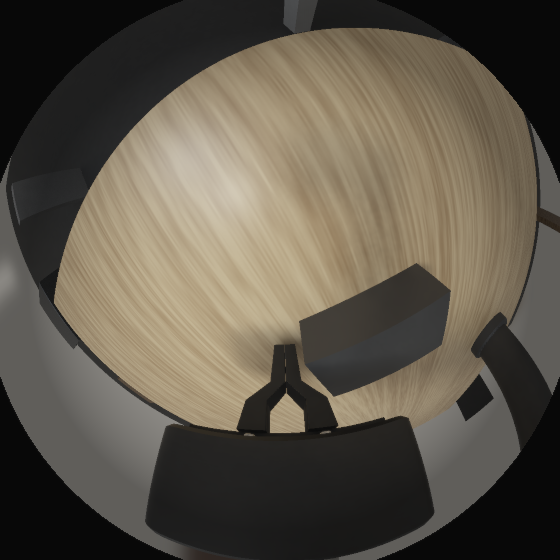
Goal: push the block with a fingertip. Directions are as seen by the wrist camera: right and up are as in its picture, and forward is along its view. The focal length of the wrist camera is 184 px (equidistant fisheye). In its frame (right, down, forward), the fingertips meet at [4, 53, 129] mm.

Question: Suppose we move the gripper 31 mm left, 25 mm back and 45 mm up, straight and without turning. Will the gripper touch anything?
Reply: No

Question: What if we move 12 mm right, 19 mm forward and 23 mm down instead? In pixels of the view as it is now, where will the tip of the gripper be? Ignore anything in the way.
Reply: [298, 367]

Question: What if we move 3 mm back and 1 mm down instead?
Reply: [284, 354]

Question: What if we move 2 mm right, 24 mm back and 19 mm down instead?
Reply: [288, 390]

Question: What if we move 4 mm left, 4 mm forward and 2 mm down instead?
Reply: [279, 353]
